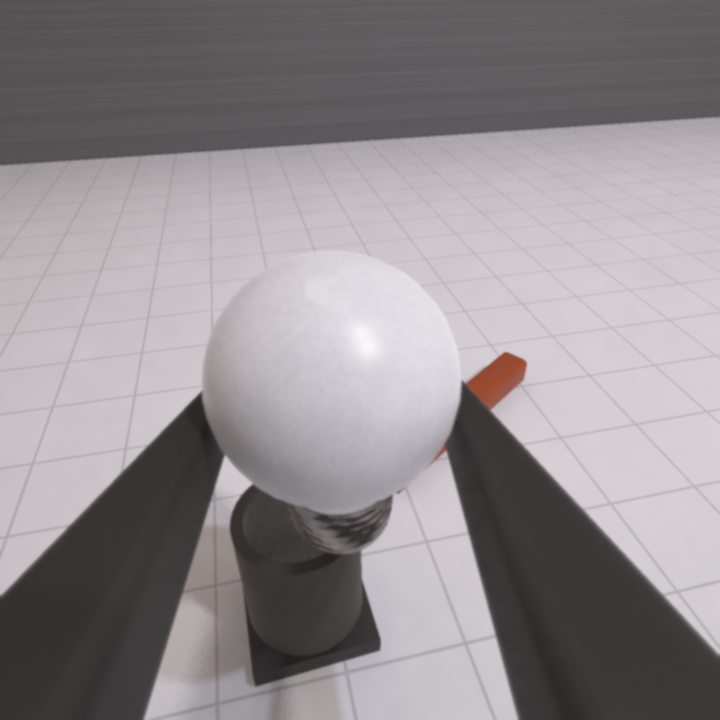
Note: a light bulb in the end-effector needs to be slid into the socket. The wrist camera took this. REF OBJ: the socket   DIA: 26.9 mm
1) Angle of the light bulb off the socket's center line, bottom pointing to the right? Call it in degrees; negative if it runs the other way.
2
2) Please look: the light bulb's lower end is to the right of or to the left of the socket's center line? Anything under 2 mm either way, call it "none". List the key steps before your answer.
Bottom at (341, 505), socket at (296, 515)
Gap along the axis ≈ 3.4 mm
Pushed straight in, it lands at (341, 514)
Its miss has a component of 45.8 px to the right
Scale that way ≈ 3.94 px/mm
Offset = 45.8 / 3.94 = 11.6 mm
Answer: right
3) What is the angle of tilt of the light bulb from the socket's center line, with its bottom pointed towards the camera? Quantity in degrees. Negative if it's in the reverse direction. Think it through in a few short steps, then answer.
If it were straight, the light bulb would be seen about 39° from end-on
It's seen about 23° from end-on
Its top leans 39 - 23 = 16° nearer to the camera, so its bottom points further from the camera
Answer: -16
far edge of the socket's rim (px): (294, 476)
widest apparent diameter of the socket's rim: 107 px
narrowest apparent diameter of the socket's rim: 85 px
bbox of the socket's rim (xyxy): [242, 476, 348, 562]
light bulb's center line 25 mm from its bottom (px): (338, 458)
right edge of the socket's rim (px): (348, 510)
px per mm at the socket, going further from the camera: 3.2
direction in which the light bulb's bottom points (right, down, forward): [0.00, 0.62, 0.79]
